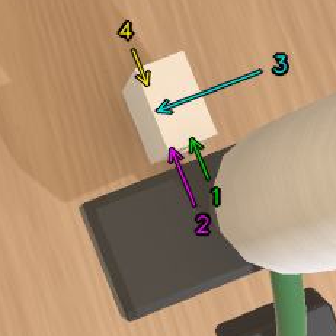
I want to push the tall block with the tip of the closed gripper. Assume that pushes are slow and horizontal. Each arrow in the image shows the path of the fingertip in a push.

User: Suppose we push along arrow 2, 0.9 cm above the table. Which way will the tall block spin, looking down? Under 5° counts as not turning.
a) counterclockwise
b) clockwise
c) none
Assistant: c
